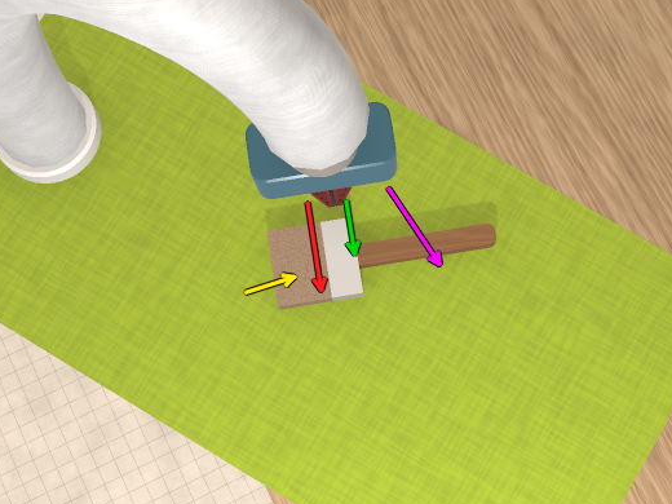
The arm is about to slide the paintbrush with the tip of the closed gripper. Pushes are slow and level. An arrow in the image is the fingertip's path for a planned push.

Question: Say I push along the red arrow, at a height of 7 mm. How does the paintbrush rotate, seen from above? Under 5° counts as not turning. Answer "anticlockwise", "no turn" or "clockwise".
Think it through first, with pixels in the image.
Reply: The push goes from (307, 203) to (321, 289).
In the image, it goes mostly down.
The center of mass is at (354, 257).
The push's line passes left of the center of mass.
Pushing down, left of the center of mass, turns it counterclockwise.
Answer: anticlockwise
